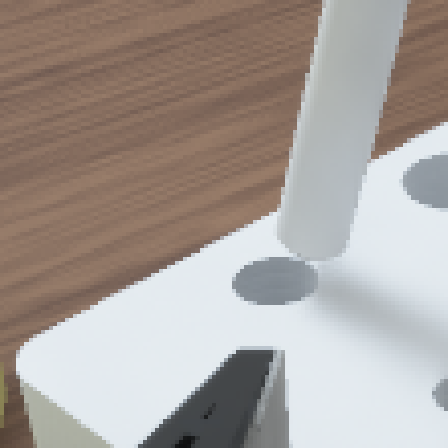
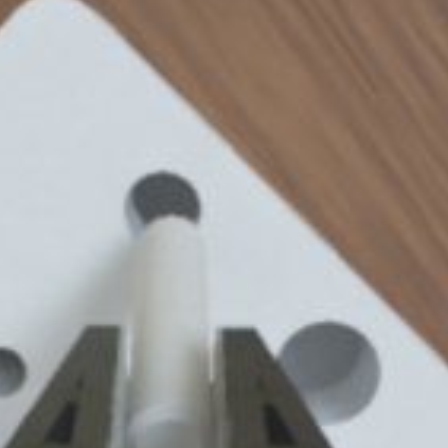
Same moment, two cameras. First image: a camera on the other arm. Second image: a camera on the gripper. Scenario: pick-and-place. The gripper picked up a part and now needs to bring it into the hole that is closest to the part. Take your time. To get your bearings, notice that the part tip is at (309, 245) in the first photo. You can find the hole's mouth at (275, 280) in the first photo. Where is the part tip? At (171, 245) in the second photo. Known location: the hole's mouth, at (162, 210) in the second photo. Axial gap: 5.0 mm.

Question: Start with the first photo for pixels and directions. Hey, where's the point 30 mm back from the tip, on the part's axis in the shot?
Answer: (352, 62)
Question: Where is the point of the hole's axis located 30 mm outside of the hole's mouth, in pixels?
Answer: (257, 98)
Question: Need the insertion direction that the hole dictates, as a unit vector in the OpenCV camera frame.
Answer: [0.00, 0.77, 0.64]
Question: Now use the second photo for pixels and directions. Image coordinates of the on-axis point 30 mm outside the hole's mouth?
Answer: (155, 228)
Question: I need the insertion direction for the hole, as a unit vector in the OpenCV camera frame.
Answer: [0.04, -0.20, 0.98]
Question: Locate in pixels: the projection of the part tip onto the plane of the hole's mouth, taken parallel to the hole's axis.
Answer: (172, 241)
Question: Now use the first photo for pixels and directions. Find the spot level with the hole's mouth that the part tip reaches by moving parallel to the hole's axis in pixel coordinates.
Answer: (311, 274)
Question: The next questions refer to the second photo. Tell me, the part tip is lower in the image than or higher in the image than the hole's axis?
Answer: Lower
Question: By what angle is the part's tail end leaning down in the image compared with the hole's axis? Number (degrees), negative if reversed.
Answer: 15
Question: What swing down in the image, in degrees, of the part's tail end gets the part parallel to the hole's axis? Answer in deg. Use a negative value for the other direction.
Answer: -15
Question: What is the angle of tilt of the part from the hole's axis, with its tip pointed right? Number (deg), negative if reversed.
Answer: -1
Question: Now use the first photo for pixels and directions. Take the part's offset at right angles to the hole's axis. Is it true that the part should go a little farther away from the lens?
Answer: No
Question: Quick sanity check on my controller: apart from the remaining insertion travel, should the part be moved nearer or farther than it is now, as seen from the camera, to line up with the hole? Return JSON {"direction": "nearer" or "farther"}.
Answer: {"direction": "nearer"}
